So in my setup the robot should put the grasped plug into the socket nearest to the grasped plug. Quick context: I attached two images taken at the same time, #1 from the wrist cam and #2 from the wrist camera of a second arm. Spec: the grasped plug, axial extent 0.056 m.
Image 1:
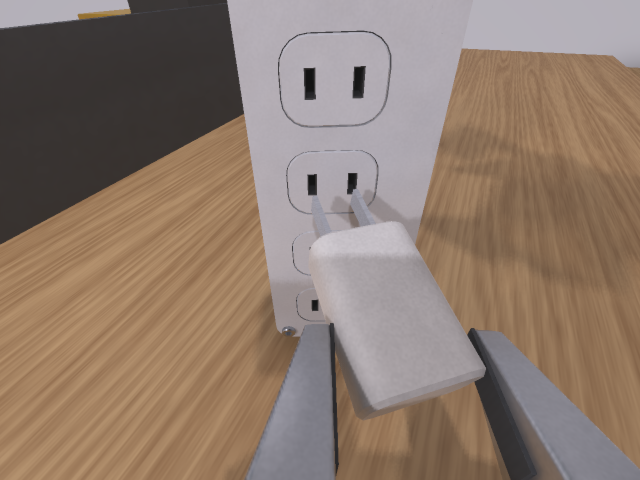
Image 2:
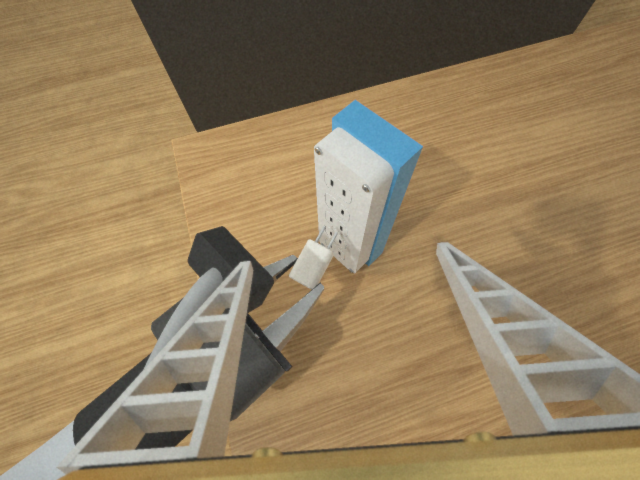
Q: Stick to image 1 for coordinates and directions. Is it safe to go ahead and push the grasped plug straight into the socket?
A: Not yet. Tilt the grasped plug's back end 12.2° to the left and 16.8° nearer to the camera, pivoting on its tip. Turn it 2.4° anticlockwise, as seen from its back end. Shift the grasped plug 1 mm nearer to the camera. Then slide it straight in.

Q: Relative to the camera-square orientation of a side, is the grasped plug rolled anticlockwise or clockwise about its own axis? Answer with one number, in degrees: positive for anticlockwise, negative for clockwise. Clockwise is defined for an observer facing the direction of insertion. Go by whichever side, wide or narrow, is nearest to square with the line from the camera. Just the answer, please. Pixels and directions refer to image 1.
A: -22.1
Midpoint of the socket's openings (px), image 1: (332, 184)
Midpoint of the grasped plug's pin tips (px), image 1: (333, 199)
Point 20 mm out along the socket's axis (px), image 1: (337, 222)
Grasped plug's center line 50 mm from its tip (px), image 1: (407, 367)
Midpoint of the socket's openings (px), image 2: (336, 224)
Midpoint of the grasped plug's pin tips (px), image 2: (331, 229)
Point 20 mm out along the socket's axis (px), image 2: (320, 238)
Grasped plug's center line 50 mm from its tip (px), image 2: (304, 277)
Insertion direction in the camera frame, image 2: [0.70, -0.65, 0.28]
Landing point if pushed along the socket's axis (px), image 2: (336, 224)
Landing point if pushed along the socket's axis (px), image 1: (332, 187)
